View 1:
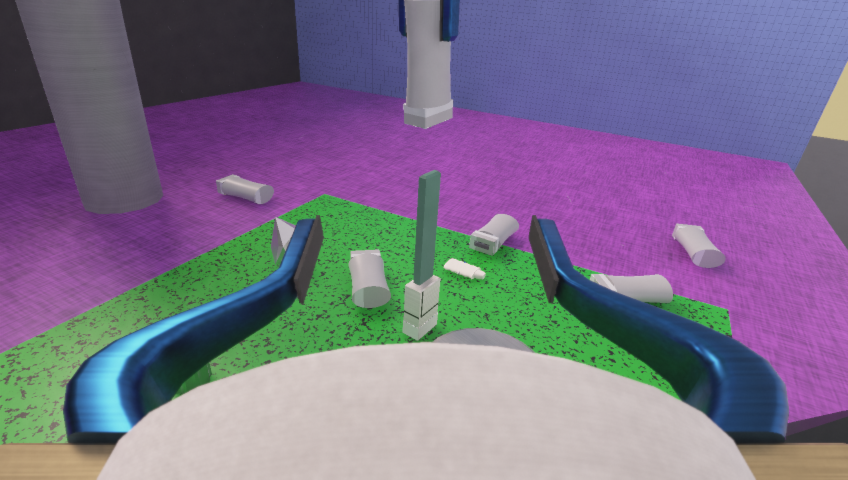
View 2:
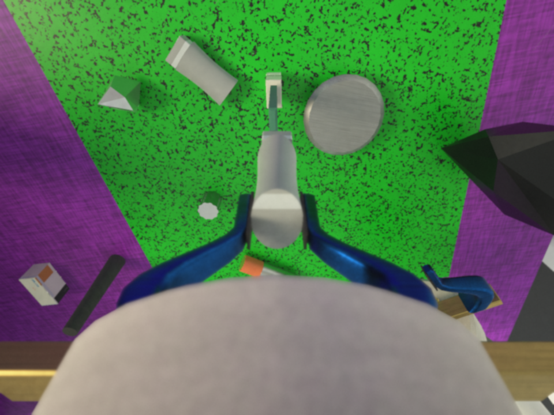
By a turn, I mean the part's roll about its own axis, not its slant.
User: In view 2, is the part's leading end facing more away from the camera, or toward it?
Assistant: Away
